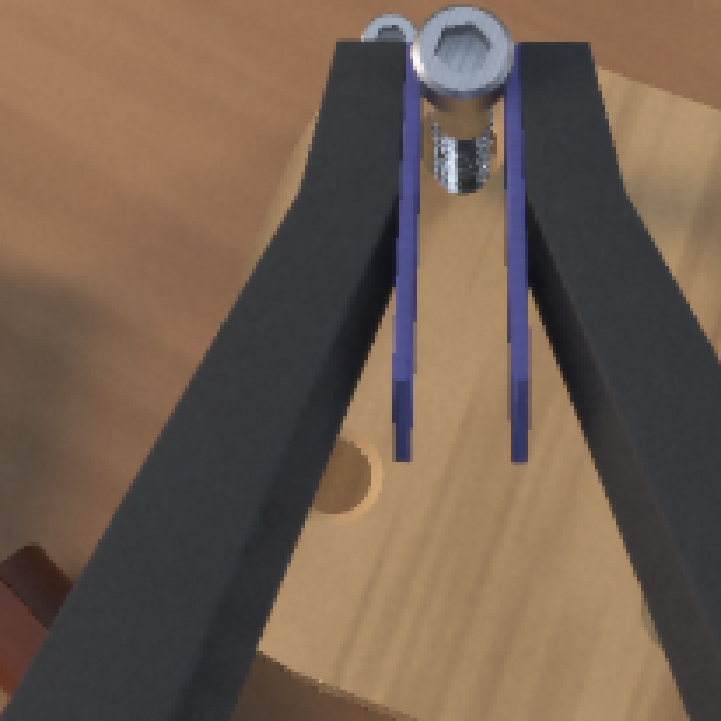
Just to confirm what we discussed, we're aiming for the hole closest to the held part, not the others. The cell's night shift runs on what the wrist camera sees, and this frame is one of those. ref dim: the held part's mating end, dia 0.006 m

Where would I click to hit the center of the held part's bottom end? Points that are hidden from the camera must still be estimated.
(462, 169)

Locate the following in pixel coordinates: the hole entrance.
(462, 141)

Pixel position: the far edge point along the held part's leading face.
(463, 143)

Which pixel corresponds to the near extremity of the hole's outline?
(460, 174)

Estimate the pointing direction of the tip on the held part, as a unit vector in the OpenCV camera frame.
[-0.01, 0.39, 0.92]

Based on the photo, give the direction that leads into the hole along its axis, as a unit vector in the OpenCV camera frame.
[-0.03, 0.37, 0.93]

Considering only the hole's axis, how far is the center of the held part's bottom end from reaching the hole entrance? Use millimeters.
2 mm

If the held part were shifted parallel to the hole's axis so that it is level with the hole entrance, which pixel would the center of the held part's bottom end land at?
(462, 175)

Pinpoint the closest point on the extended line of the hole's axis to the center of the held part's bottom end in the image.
(463, 134)

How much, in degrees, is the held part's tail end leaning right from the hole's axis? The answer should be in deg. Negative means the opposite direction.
-1

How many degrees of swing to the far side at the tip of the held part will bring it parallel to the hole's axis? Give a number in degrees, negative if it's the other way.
1

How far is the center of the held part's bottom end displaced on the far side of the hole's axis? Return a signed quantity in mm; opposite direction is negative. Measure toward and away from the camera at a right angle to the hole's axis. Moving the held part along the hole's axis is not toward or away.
-4

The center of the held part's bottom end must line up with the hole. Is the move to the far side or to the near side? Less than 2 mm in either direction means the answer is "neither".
Far side

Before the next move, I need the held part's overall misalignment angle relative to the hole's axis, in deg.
1°
